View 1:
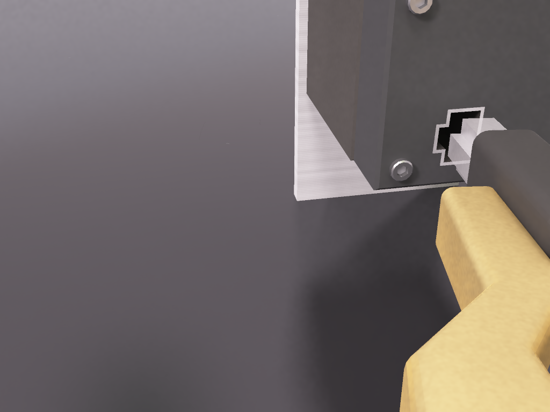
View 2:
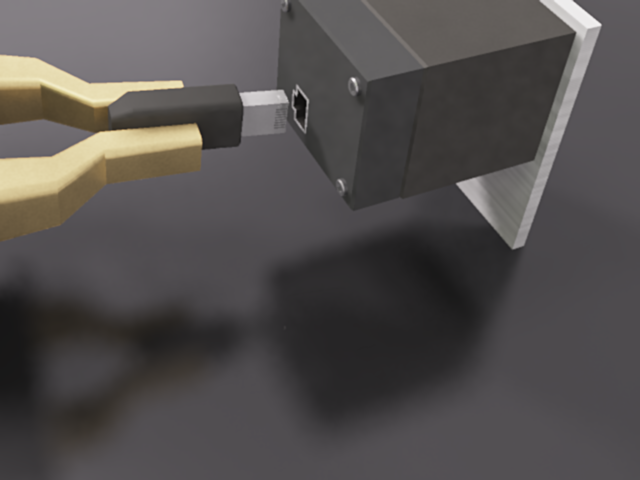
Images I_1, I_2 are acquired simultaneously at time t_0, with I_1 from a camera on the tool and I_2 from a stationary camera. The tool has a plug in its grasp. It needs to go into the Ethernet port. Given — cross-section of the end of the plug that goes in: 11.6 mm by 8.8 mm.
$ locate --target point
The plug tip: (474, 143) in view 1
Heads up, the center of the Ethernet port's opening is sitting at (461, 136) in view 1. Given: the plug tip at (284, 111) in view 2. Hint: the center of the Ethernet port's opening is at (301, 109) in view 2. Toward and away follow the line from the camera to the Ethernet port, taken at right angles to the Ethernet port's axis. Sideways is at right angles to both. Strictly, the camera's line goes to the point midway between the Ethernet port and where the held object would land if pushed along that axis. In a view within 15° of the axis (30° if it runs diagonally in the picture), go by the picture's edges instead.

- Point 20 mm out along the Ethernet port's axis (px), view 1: (507, 177)
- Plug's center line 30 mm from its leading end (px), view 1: (531, 207)
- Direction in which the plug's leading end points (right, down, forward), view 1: [-0.03, -0.45, 0.89]
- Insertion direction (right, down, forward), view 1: [-0.18, -0.49, 0.85]
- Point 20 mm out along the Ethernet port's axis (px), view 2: (242, 123)
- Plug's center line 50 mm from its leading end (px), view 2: (121, 124)
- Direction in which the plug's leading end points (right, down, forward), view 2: [0.94, -0.12, 0.31]
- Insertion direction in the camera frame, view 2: [0.89, -0.27, 0.36]
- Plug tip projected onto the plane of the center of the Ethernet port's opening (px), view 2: (301, 107)
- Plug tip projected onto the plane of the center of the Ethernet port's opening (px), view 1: (462, 133)
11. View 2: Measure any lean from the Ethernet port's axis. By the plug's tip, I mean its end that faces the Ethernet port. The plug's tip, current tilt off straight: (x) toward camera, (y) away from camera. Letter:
x
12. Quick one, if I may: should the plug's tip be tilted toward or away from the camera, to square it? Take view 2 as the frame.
Away
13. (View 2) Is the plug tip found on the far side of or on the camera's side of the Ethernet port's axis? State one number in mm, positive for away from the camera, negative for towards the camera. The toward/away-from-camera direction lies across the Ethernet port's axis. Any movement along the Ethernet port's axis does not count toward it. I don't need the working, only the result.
-1
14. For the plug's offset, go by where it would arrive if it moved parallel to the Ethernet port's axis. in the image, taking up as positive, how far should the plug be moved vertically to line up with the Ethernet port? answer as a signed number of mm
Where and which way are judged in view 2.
-1 mm
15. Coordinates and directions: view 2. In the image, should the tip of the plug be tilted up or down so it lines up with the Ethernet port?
up
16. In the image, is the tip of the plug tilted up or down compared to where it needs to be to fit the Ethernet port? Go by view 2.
down
